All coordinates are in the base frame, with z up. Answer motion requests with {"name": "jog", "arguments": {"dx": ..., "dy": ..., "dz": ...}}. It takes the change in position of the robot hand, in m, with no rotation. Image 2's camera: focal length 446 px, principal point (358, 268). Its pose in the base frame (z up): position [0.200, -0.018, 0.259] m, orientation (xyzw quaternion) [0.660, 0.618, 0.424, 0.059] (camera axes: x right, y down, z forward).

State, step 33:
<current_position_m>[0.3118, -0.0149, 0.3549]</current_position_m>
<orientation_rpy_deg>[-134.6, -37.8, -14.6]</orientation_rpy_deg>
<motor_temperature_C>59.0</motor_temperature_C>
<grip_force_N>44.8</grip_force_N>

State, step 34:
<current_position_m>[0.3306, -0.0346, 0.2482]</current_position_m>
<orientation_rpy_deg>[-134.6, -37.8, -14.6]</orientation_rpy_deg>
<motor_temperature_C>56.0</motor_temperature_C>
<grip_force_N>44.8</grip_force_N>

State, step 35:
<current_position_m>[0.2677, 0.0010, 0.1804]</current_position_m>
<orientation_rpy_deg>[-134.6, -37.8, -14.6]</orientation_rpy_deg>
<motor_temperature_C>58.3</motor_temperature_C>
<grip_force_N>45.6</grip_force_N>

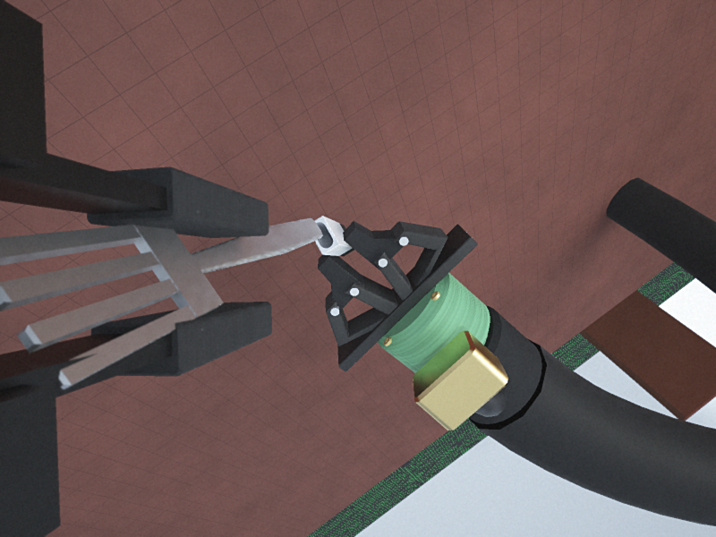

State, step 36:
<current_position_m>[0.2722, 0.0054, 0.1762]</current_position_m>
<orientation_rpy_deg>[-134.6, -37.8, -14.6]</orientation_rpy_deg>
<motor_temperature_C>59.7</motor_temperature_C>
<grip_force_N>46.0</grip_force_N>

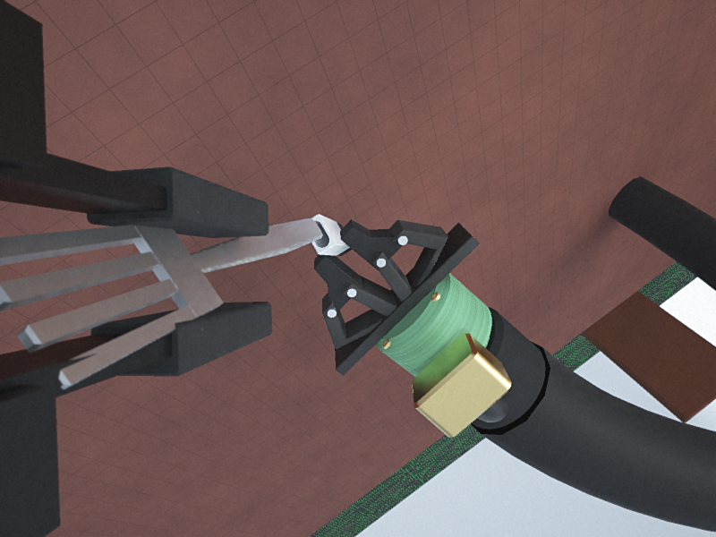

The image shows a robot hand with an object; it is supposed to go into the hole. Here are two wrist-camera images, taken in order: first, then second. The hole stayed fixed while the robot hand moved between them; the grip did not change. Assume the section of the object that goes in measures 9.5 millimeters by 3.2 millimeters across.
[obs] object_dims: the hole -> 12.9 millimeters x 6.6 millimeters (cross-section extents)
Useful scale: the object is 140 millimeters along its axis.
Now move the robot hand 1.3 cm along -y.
{"name": "jog", "arguments": {"dx": 0.0000, "dy": -0.0130, "dz": 0.0000}}
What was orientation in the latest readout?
[-134.6, -37.8, -14.6]
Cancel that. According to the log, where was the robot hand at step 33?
[0.3118, -0.0149, 0.3549]
